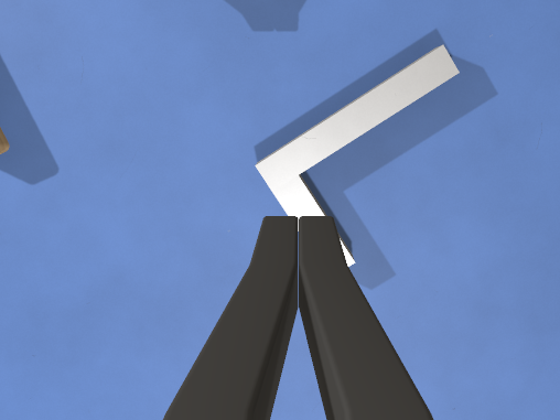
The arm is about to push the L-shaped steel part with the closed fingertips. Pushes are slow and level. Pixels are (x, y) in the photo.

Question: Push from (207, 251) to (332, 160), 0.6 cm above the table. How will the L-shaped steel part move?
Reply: It slides along with almost no turn.
